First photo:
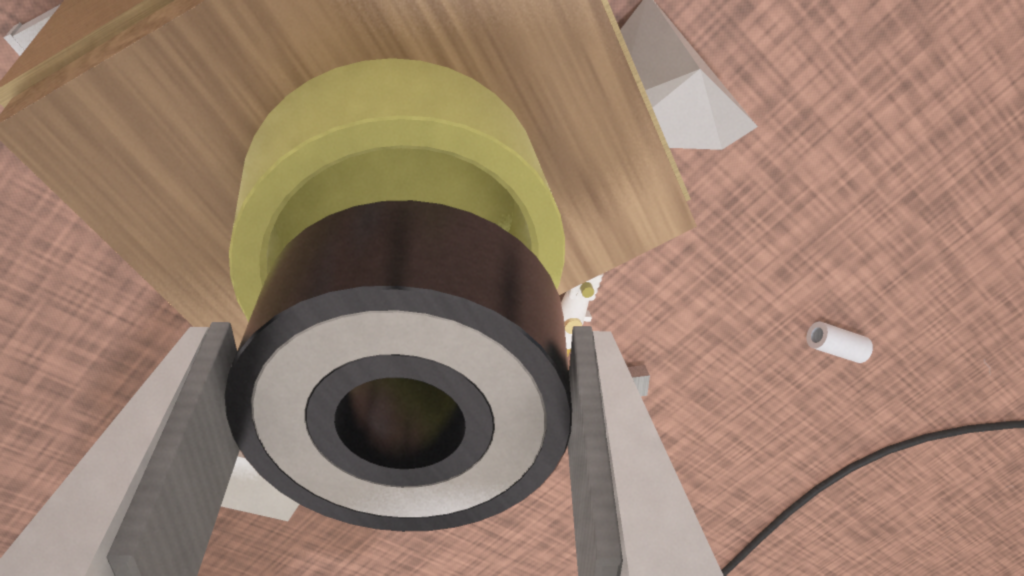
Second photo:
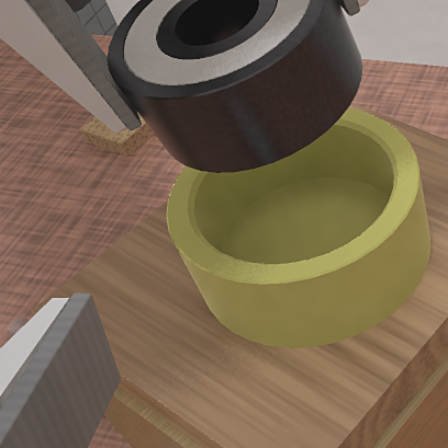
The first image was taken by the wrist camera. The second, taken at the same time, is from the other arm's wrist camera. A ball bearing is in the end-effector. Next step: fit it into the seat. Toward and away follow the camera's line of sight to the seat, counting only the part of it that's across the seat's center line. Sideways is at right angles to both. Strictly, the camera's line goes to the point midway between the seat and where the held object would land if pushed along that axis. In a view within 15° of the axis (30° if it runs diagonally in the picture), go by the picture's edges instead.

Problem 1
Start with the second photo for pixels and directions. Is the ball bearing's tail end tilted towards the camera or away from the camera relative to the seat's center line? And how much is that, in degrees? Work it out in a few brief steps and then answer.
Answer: Leading end at (260, 92)
10 mm back along its center line: (237, 52)
If it were straight, that would be at (245, 49)
The difference has a component of 0.5 px towards the camera
At about 2.89 px/mm, that's 0.5 / 2.89 = 0.2 mm
Its tail end leans asin(0.2 / 10) = 1° that way, so its leading end points away from the camera
Answer: 1° towards
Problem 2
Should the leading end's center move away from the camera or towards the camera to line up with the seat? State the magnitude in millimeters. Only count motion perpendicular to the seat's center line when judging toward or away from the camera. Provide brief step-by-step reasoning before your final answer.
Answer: The second photo: leading end at (260, 92), seat at (293, 184)
The first photo: leading end at (413, 330), seat at (403, 270)
Let g be the gap along the axis, d the offset away from the second photo's camera, and s the offset to the right in the second photo
s ≈ -0.3 mm
In the second photo it looks 19.3 mm out along the axis: 0.75 g + 0.66 d = 19.3
In the first photo it looks 8.6 mm out along the axis: 0.58 g - 0.8 d + 0.13 s = 8.6
Solving: g = 21.5 mm, d = 4.8 mm
Answer: 4.8 mm towards
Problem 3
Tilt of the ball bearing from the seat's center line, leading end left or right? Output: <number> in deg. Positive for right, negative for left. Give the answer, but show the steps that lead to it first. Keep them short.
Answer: Leading end at (260, 92)
10 mm back along its center line: (237, 52)
If it were straight, that would be at (245, 49)
The difference has a component of 8.7 px left
At about 5.37 px/mm, that's 8.7 / 5.37 = 1.6 mm
Its tail end leans asin(1.6 / 10) = 9° that way, so its leading end points right
Answer: 9
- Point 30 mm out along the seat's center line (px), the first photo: (418, 396)
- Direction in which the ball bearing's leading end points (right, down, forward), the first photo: [-0.01, -0.60, 0.80]
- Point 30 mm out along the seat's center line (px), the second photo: (254, 68)
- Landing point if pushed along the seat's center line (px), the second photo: (287, 171)
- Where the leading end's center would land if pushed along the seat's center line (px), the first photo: (403, 246)
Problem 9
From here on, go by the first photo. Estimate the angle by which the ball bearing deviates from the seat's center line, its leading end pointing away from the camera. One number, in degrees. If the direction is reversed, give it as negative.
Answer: 1
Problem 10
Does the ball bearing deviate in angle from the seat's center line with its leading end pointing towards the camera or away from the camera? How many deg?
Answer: 1° away
